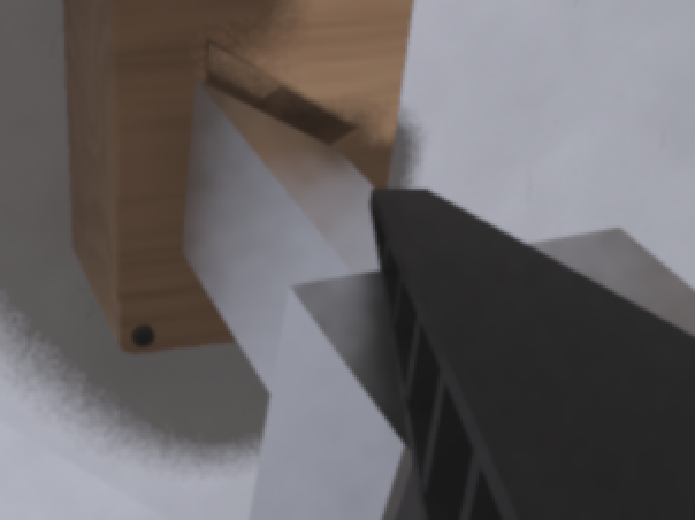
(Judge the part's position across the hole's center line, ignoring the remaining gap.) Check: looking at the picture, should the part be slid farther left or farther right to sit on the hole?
Farther right

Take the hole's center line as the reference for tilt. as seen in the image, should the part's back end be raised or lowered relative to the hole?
it should be raised.

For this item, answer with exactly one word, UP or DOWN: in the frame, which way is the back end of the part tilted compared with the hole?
DOWN

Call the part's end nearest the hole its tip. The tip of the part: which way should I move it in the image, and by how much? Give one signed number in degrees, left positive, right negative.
-4.3°
